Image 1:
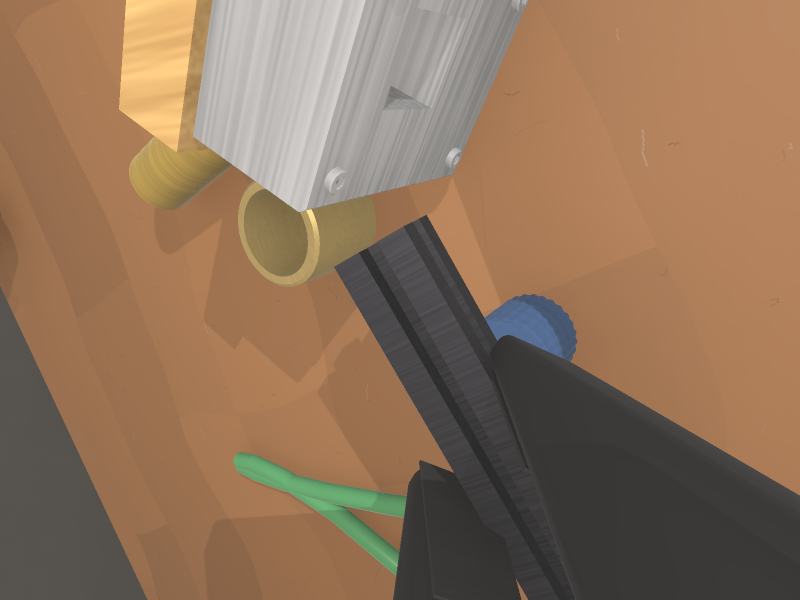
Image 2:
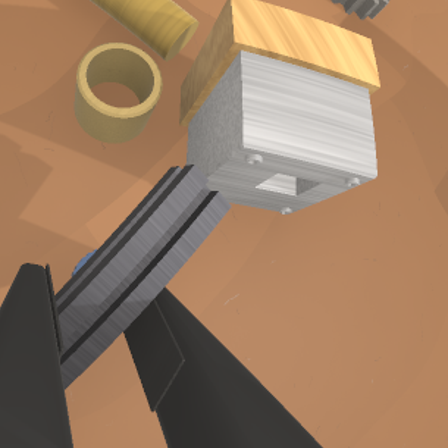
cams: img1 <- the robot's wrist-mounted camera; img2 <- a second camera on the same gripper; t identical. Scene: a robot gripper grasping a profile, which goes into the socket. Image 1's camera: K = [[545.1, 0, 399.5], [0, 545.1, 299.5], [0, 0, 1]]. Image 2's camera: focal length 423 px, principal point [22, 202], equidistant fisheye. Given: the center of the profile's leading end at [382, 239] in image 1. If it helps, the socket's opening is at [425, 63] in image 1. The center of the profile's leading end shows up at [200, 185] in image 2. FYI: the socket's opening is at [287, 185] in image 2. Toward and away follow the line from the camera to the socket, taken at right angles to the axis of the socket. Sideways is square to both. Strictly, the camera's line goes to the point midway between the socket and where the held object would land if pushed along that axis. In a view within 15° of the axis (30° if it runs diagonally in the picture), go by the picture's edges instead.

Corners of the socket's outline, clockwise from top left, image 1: [416, 7], [465, 19], [431, 108], [382, 110]
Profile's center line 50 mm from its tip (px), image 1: [512, 467]
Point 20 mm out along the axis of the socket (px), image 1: [527, 118]
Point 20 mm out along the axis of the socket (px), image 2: [284, 253]
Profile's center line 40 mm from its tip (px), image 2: [99, 299]
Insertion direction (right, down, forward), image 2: [0.18, -0.96, 0.20]
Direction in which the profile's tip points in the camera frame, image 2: [0.68, -0.73, 0.01]
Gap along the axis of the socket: 6.4 mm
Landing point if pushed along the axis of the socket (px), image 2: [202, 162]
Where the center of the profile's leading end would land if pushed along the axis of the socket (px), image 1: [356, 222]
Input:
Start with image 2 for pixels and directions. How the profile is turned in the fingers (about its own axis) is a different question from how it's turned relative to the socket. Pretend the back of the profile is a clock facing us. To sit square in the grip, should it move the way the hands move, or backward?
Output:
It should move the way the hands move, 4°.
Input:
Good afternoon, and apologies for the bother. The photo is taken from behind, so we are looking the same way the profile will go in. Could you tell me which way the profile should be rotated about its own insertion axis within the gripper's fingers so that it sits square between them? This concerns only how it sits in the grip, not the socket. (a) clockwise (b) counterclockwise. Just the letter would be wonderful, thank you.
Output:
a
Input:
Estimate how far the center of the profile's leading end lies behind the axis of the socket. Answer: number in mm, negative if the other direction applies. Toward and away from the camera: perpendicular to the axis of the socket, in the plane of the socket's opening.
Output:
-16.0
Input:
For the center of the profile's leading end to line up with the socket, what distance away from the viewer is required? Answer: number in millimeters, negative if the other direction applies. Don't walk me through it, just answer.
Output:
+16.0
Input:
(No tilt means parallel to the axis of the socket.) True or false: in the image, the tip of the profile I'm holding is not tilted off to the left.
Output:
True
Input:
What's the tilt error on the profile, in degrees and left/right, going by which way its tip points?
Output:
33° right
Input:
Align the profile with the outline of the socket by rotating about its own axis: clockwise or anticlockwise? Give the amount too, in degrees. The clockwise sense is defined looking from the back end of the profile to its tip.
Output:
Anticlockwise, 14°
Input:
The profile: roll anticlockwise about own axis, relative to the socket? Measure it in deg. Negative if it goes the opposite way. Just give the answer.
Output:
-14
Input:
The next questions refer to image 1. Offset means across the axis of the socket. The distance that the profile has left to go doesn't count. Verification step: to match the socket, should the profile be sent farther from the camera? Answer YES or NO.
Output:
NO
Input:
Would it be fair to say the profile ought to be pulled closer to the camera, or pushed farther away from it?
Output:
pulled
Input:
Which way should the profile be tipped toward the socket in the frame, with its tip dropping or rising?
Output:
dropping
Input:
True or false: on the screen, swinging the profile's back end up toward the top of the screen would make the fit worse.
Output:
False
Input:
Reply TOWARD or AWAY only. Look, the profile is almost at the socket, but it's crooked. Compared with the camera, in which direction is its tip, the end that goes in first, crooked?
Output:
TOWARD
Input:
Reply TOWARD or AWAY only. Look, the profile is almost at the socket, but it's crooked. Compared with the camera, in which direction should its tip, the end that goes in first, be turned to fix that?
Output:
AWAY
